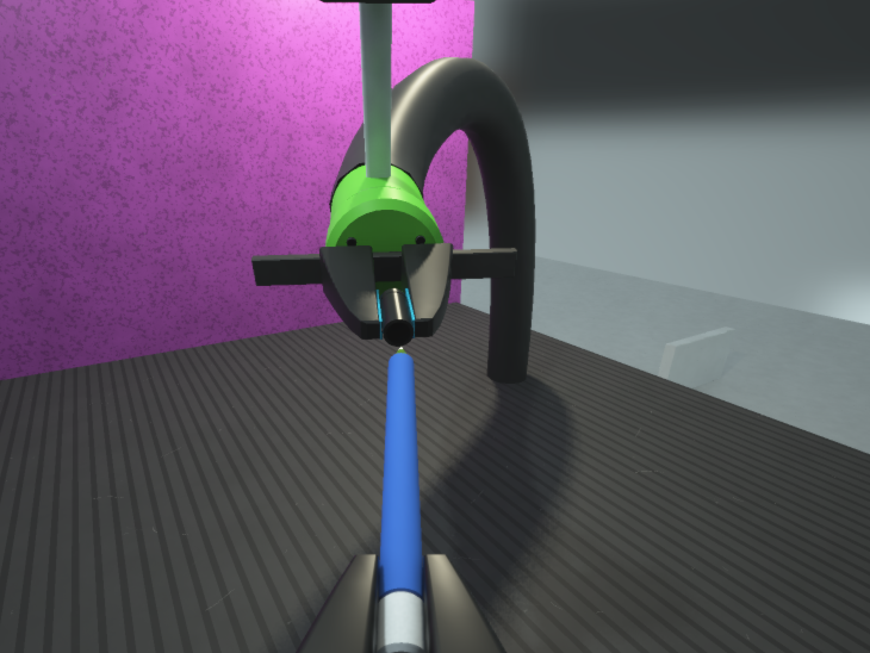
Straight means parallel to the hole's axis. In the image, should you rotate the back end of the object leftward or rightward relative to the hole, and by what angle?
Rightward, 4°
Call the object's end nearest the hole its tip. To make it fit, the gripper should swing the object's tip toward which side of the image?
Left
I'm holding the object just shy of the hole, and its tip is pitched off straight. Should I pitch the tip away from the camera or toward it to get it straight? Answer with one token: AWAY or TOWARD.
TOWARD
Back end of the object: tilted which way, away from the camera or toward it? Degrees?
Toward the camera, 4°
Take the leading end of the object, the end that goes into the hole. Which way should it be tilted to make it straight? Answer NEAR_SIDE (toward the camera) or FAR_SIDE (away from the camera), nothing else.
NEAR_SIDE
